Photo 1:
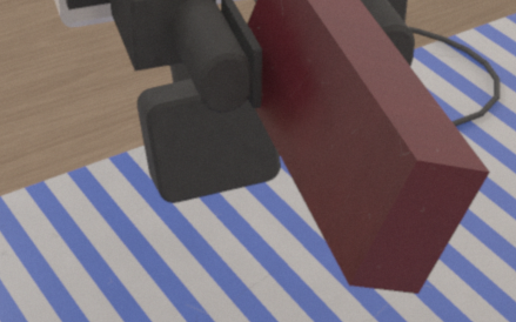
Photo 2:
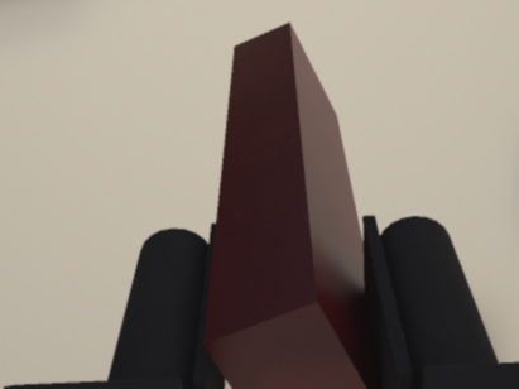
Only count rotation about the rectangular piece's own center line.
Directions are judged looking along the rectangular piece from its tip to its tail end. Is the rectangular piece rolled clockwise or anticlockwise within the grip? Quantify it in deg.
clockwise, 22°
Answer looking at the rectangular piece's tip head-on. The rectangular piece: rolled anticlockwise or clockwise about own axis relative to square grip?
clockwise
